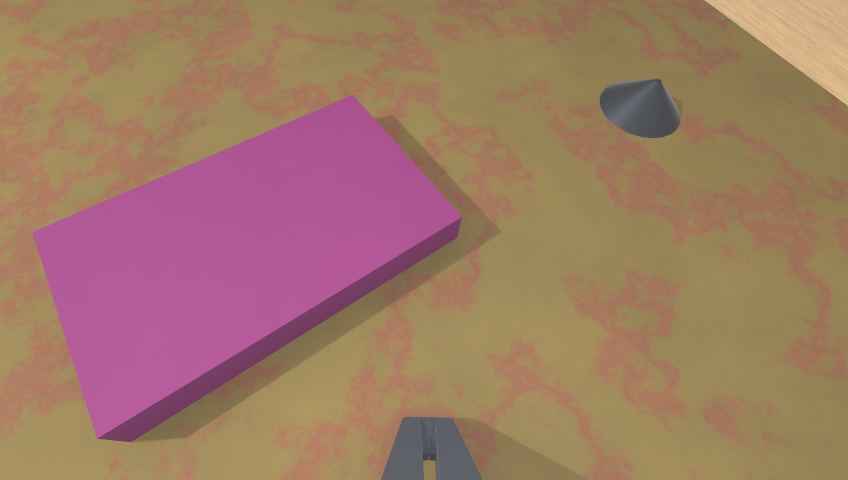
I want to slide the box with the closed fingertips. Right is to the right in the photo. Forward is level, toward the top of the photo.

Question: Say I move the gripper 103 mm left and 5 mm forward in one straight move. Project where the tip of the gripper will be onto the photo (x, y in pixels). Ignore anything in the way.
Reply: (160, 405)

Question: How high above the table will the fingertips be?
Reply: 7 mm

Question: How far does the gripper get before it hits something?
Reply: About 89 mm

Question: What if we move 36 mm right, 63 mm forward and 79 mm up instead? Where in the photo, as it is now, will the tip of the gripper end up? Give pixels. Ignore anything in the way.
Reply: (559, 167)

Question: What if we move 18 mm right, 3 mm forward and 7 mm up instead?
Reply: (475, 411)
